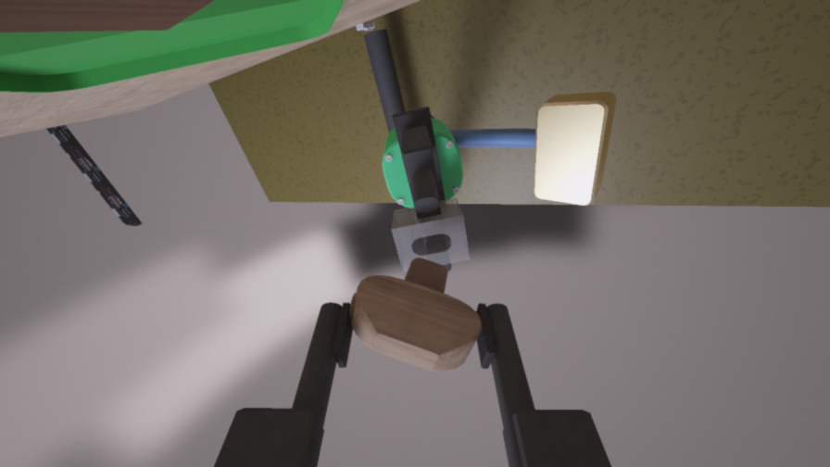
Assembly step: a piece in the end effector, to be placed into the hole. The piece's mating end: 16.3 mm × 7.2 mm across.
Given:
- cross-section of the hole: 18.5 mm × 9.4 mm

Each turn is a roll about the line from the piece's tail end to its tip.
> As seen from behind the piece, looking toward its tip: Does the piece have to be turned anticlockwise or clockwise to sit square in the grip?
Anticlockwise

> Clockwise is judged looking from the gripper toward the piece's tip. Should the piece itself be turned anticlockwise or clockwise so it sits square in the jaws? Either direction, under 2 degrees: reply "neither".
Anticlockwise
